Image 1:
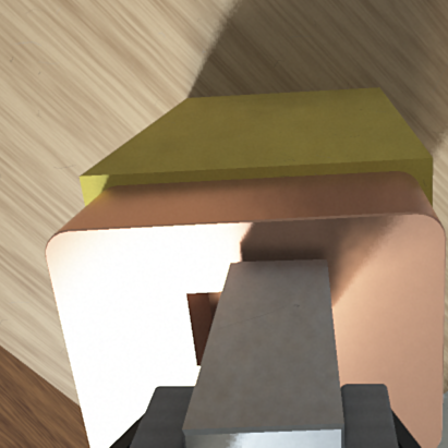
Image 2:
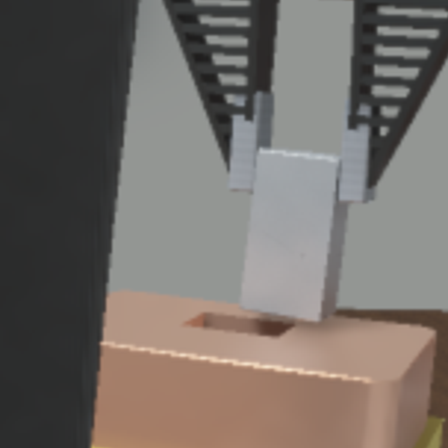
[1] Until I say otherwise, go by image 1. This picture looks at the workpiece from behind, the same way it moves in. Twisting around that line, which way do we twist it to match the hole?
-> Counterclockwise.
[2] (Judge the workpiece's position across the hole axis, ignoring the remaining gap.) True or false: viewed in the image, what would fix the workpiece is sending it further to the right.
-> False
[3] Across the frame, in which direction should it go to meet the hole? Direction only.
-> left
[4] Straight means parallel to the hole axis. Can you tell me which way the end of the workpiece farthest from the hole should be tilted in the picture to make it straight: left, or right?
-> Left
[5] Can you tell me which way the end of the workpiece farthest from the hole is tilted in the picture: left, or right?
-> Right
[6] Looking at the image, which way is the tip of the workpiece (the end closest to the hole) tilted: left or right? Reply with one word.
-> left
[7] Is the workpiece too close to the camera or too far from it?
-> Too close
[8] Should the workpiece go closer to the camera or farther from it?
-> Farther
